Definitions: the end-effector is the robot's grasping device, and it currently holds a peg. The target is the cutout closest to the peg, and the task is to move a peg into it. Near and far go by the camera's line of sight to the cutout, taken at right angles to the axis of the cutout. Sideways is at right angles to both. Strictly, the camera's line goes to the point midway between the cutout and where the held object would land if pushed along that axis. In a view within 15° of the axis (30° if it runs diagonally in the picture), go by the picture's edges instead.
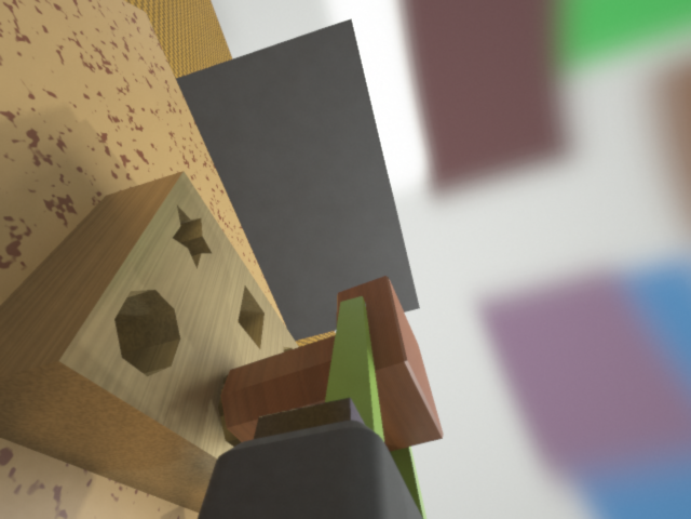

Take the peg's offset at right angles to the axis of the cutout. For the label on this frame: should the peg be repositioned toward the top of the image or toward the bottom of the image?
Bottom
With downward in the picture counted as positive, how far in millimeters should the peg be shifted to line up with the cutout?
+1.9 mm
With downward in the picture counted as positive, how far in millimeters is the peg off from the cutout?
-1.9 mm
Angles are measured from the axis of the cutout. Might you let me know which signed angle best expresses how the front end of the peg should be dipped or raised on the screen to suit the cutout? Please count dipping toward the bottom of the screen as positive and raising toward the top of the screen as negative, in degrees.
-2°
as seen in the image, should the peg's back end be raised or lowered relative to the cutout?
it should be lowered.
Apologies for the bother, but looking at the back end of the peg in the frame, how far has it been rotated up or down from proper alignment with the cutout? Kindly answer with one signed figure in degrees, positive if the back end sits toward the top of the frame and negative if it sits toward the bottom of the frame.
+2°
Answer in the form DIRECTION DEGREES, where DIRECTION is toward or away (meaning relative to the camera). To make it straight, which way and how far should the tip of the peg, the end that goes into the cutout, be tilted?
toward 8
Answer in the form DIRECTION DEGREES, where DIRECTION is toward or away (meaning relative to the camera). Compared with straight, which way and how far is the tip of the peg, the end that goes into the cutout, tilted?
away 8
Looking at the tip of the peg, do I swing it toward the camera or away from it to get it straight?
Toward
